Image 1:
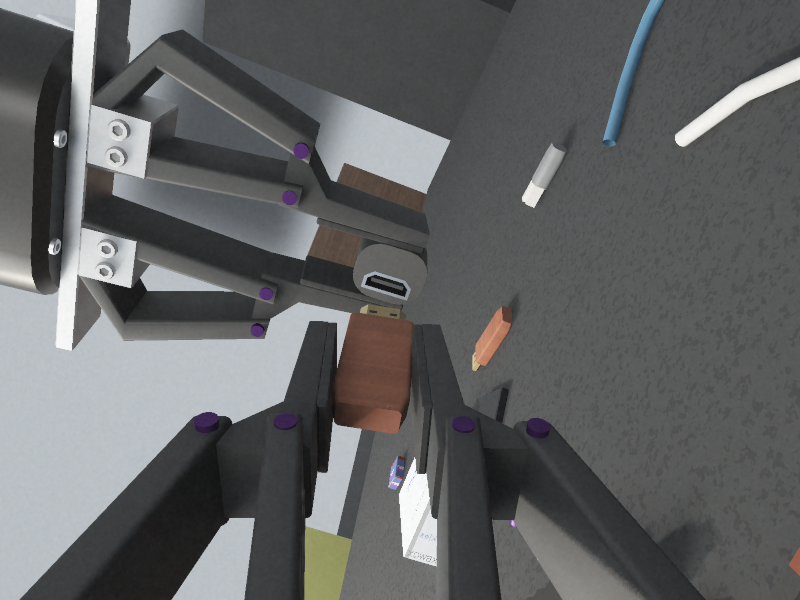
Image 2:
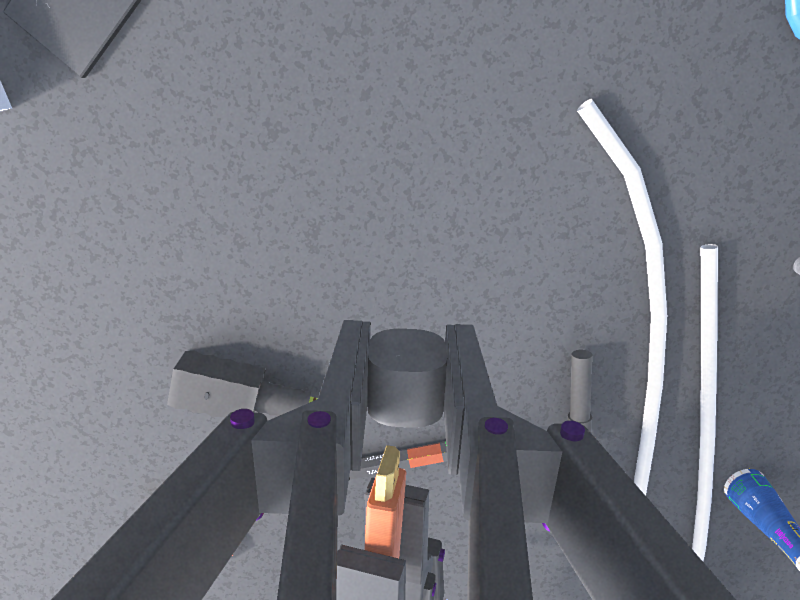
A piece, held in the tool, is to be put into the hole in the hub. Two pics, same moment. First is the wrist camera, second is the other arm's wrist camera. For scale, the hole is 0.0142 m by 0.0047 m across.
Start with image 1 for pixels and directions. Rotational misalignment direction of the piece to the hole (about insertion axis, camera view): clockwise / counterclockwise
counterclockwise
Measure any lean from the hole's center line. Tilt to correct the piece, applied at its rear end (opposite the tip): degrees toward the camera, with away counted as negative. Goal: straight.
2°
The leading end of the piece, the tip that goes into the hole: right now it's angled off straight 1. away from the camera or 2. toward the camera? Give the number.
2
